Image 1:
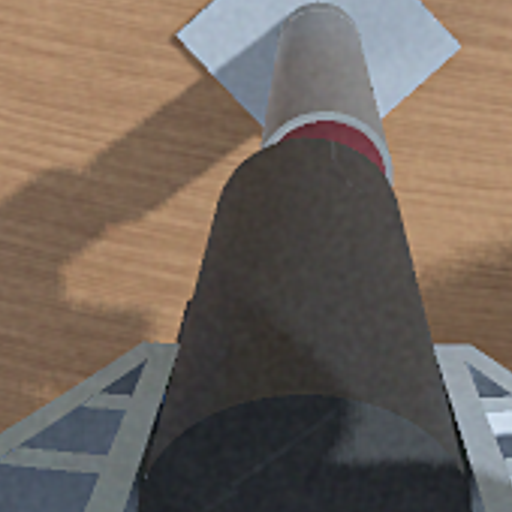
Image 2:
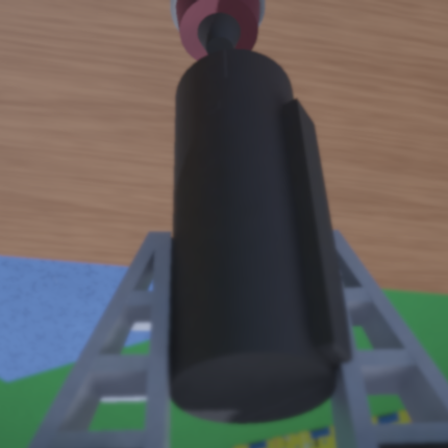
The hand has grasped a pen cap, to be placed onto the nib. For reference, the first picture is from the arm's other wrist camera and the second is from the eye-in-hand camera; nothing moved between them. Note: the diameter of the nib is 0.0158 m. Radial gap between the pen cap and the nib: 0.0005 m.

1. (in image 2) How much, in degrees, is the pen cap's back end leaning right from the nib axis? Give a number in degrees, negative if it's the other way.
0
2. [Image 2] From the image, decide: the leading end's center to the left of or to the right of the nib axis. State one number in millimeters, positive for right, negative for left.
2.0
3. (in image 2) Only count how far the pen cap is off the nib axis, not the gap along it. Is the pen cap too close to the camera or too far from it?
Too far
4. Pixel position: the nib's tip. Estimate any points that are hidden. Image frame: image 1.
(326, 210)
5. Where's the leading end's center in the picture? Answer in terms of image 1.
(307, 224)
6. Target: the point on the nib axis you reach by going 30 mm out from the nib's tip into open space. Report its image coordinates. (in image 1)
(331, 320)
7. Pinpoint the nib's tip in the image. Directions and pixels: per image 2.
(219, 48)
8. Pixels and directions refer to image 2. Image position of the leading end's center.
(234, 99)
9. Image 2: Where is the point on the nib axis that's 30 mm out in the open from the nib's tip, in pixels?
(225, 170)
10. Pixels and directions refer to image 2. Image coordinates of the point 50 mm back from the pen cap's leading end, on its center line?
(250, 363)
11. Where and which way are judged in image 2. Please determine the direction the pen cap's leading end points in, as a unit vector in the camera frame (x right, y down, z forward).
[-0.04, -0.82, 0.57]
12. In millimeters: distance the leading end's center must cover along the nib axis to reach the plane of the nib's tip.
10.8 mm
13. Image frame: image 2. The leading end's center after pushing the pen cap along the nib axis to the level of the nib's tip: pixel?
(231, 60)
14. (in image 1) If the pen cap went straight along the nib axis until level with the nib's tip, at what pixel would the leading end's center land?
(308, 191)
